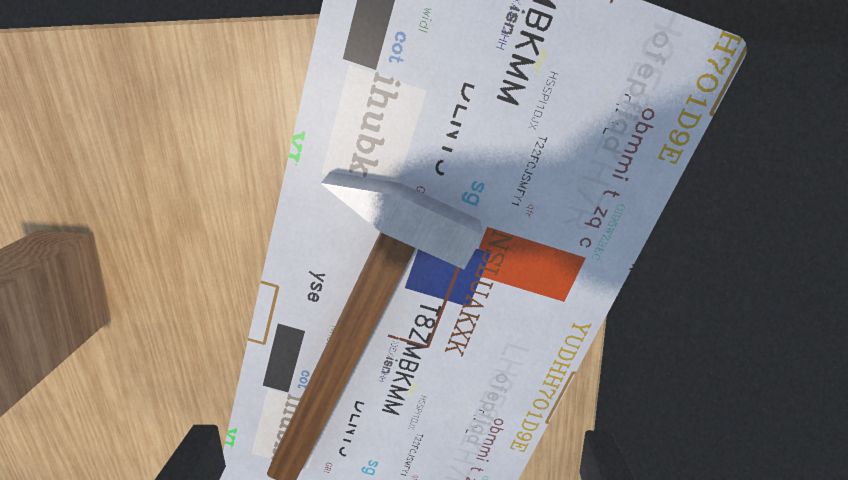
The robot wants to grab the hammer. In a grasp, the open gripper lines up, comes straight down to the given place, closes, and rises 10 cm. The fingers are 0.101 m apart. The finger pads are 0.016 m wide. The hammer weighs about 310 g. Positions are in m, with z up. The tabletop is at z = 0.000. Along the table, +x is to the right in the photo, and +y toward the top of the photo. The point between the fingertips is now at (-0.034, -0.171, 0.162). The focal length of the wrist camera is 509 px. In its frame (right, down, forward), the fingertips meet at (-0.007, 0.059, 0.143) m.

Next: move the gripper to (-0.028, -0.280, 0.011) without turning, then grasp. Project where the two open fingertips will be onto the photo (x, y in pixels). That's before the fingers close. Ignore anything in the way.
(348, 400) and (507, 402)

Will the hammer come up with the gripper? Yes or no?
No

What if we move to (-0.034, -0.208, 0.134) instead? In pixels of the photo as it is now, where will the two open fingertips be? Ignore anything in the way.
(267, 468) and (549, 473)

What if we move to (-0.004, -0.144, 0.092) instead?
(356, 260) and (620, 261)

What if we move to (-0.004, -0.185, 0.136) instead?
(345, 423) and (647, 428)

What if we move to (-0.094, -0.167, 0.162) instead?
(8, 433) and (363, 438)

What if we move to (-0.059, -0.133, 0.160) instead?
(106, 328) and (496, 332)

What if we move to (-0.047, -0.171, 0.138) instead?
(209, 392) and (521, 396)

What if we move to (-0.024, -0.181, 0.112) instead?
(302, 370) and (570, 373)

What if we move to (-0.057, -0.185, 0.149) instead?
(173, 450) and (492, 455)
